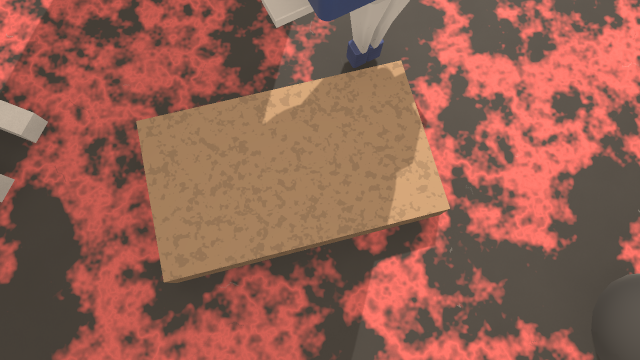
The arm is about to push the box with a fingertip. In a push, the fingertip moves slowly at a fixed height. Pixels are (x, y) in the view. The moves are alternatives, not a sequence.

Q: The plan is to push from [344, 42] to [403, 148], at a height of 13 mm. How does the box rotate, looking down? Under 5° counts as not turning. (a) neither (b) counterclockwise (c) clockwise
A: c

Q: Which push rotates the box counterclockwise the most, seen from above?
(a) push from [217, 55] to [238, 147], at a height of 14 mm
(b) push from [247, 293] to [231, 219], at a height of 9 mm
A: (a)

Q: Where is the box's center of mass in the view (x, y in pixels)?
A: [291, 169]

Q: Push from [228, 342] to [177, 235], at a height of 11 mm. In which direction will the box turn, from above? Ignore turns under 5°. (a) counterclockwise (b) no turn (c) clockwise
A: c

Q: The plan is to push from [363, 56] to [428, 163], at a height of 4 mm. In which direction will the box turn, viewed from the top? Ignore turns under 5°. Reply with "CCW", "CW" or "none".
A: CW

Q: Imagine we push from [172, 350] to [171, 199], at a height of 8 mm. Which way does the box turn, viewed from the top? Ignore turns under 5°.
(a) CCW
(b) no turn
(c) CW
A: c

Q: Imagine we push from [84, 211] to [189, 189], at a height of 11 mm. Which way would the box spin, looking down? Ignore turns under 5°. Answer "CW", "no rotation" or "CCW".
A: no rotation

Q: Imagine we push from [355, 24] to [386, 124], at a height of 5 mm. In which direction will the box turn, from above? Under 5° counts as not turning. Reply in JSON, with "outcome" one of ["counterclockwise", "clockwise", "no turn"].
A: {"outcome": "clockwise"}
